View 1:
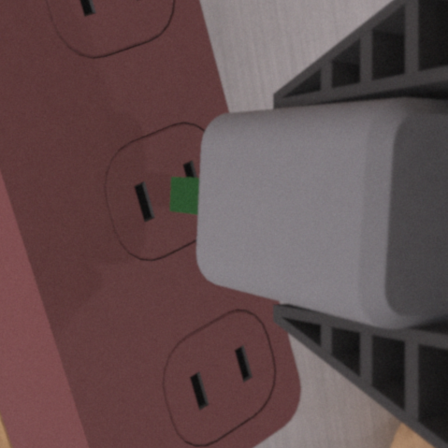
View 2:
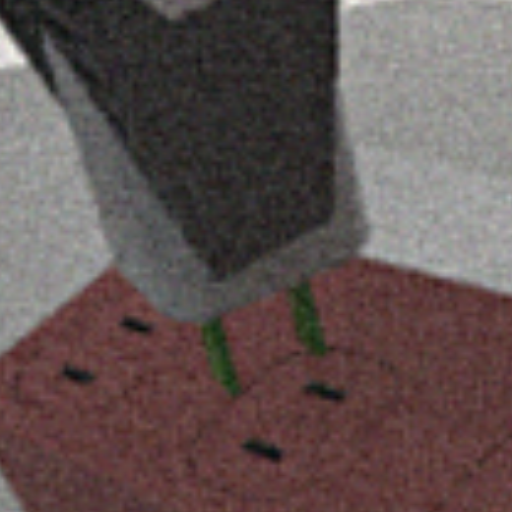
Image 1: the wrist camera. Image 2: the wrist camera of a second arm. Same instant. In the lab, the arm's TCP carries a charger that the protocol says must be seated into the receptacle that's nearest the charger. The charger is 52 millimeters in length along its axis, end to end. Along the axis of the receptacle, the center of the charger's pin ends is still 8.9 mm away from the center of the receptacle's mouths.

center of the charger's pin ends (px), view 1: (202, 194)
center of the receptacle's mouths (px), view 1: (169, 190)
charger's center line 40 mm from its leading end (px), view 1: (385, 209)
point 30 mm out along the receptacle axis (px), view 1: (295, 189)
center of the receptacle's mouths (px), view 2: (294, 419)
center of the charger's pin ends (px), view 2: (271, 368)
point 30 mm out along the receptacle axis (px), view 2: (223, 243)
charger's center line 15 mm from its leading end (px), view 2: (245, 271)
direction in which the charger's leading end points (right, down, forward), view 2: [0.20, 0.85, 0.50]
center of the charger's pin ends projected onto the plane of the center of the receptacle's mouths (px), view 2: (290, 418)
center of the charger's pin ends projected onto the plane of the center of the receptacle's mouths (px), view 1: (169, 194)
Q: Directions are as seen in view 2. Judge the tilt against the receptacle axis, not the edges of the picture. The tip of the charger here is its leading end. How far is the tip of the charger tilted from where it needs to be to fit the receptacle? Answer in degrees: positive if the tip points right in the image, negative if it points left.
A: -6°
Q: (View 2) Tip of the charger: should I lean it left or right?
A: Right.
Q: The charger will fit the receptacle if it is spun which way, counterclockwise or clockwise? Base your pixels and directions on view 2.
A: counterclockwise
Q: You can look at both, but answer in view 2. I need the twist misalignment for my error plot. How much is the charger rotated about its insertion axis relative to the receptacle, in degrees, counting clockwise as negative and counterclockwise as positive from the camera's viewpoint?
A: -20°
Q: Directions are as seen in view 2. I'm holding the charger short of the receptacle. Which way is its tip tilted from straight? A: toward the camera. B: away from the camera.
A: A
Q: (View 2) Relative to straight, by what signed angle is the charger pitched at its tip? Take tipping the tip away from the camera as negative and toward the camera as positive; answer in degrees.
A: +5°
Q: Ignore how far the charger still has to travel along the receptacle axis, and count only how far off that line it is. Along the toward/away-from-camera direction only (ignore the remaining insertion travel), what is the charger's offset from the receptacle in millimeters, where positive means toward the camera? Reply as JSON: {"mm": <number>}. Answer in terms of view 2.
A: {"mm": -0.7}
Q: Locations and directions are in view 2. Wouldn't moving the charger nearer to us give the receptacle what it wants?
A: Yes
